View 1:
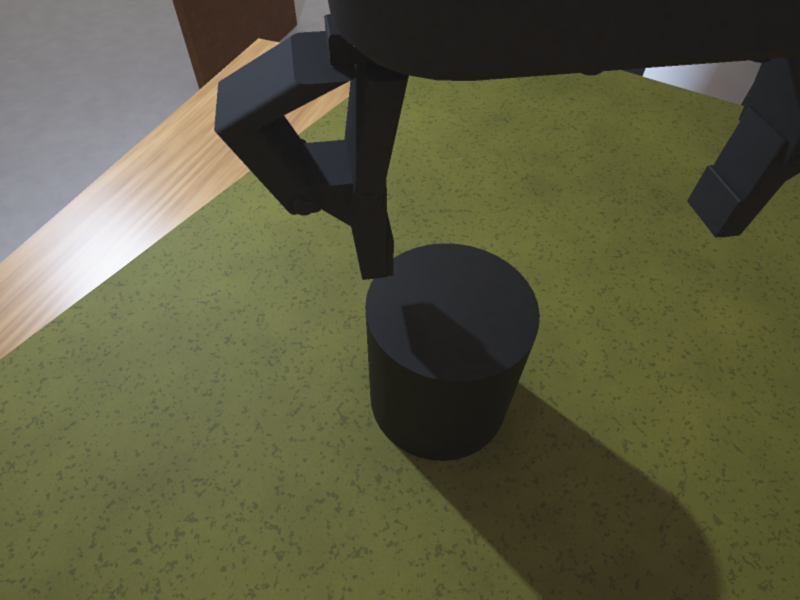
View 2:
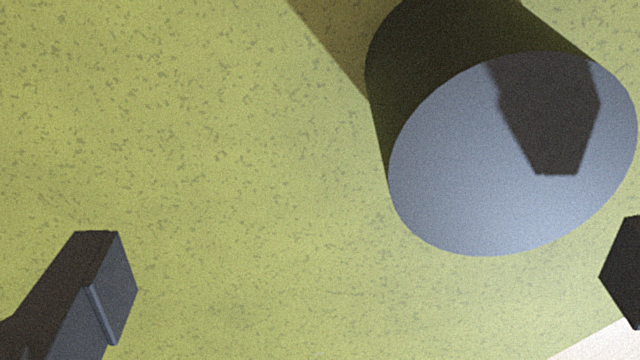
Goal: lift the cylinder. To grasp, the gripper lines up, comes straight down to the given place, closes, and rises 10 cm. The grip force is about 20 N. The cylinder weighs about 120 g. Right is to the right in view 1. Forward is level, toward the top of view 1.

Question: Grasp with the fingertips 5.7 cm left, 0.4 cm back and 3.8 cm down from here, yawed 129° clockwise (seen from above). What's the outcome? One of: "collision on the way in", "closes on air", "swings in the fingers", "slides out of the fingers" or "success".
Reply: slides out of the fingers
